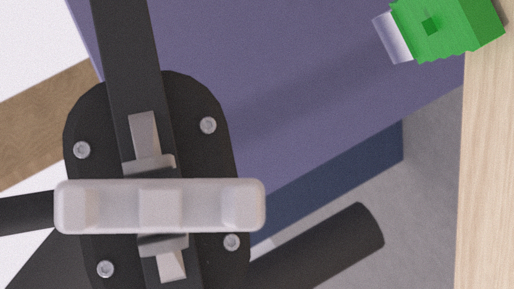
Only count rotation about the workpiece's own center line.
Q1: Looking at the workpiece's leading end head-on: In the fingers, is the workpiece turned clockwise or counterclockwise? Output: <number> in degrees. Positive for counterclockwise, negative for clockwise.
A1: -11
